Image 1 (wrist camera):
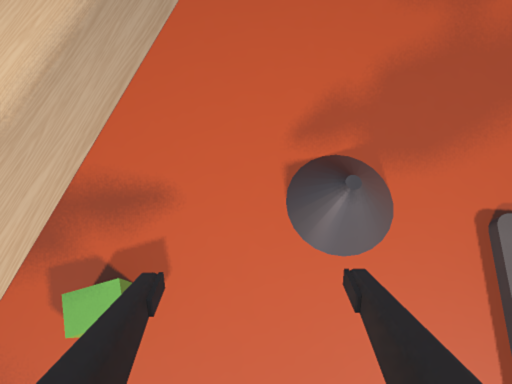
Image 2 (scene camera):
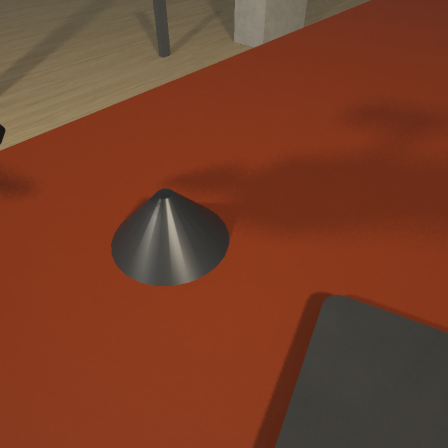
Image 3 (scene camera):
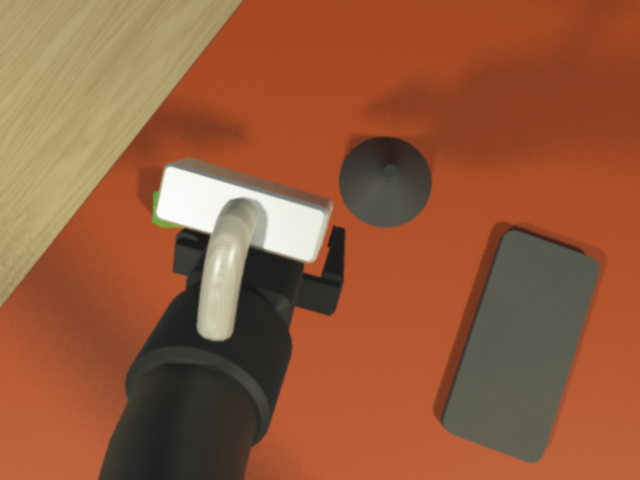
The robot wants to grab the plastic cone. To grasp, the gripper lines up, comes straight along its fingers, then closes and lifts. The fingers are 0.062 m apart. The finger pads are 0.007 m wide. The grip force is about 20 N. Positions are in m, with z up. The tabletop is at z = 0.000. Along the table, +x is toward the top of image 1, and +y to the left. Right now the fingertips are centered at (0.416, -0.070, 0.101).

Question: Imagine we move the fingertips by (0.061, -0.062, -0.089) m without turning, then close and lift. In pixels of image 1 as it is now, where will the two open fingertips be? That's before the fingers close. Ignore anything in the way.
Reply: (302, 199) and (397, 198)

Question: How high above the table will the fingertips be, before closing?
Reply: 0.012 m

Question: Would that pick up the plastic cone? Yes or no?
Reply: No
